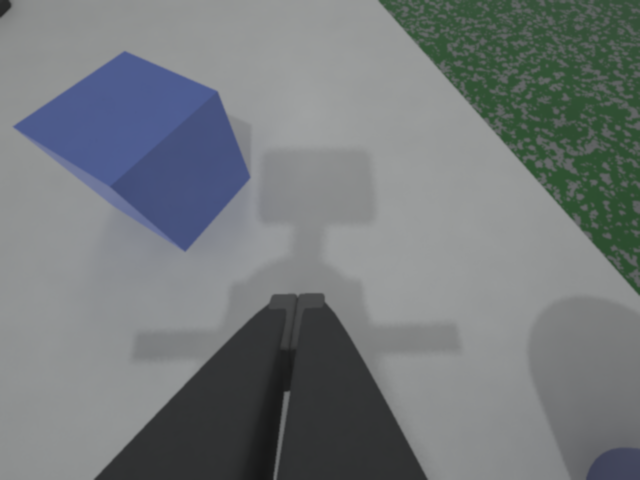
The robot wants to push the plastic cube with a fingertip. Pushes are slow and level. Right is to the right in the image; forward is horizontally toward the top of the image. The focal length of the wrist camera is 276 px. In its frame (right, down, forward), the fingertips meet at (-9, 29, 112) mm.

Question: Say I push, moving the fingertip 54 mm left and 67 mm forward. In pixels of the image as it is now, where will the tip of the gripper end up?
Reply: (199, 179)

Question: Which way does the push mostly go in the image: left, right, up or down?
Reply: up

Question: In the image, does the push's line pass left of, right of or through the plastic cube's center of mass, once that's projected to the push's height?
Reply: Right of it

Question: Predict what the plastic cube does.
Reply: It slides, and turns counterclockwise by about 10° (seen from above).

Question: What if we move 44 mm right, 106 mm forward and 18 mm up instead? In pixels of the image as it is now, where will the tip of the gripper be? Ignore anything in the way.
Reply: (388, 93)

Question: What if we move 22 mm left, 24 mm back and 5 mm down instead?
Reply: (241, 377)

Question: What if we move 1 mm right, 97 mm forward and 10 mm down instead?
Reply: (308, 147)
